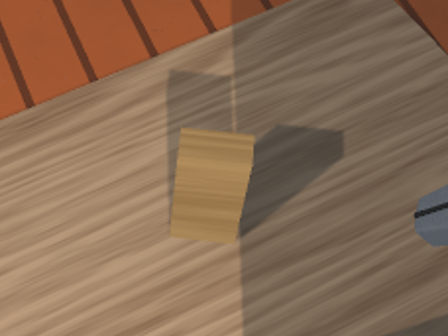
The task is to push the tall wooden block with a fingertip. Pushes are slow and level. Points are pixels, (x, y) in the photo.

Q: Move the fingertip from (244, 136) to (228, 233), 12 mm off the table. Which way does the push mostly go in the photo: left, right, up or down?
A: down

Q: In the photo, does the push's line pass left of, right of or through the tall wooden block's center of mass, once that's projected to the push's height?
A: Right of it

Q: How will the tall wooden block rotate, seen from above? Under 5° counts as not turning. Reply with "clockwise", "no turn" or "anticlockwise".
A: clockwise
